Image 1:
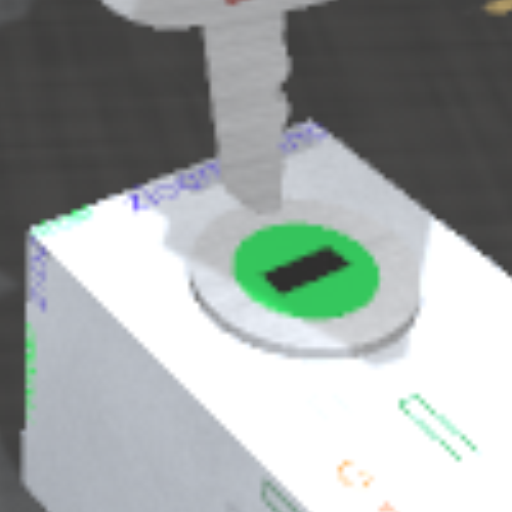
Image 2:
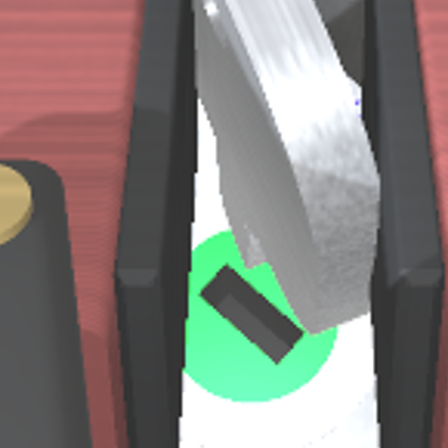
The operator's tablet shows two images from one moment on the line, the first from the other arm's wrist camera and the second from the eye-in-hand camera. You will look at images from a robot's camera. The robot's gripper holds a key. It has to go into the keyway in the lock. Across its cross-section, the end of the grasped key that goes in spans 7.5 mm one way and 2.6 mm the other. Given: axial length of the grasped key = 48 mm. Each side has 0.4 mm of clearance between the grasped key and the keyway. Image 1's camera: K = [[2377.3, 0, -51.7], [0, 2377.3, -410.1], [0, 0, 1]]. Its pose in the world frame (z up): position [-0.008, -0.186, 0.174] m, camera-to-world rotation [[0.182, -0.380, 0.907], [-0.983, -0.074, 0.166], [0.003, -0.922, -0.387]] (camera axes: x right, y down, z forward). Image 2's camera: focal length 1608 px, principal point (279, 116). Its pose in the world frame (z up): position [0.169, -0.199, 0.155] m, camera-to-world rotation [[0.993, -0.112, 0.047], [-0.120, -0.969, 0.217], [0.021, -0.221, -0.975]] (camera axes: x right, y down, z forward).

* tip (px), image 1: (266, 204)
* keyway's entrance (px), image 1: (305, 270)
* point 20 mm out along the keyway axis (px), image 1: (319, 86)
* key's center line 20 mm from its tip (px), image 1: (244, 15)
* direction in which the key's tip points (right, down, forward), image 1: [0.15, 0.92, 0.36]
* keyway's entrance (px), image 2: (251, 313)
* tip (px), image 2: (257, 250)
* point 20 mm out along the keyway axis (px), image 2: (252, 282)
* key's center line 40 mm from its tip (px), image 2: (246, 20)
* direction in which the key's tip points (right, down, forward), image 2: [0.00, 0.36, 0.93]
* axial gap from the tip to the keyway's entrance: 6 mm
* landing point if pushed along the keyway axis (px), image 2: (256, 261)
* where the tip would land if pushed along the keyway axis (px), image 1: (263, 259)

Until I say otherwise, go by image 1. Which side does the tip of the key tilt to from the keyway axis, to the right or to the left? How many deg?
right, 9°

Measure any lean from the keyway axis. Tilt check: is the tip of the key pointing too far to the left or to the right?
right

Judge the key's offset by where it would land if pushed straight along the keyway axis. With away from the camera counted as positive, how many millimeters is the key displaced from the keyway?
1 mm

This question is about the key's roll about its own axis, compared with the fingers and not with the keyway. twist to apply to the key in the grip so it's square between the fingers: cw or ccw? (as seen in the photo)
cw

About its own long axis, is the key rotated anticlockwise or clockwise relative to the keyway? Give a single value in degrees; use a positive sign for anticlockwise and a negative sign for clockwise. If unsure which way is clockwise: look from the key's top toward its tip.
-27

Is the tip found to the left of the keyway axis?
yes

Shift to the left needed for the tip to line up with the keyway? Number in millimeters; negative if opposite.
-4
